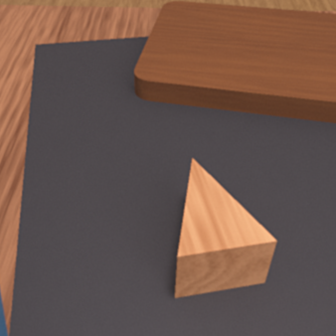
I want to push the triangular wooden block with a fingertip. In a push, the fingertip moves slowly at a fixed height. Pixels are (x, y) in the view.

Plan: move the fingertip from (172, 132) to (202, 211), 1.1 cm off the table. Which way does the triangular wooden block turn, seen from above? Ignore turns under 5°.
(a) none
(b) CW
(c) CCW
a
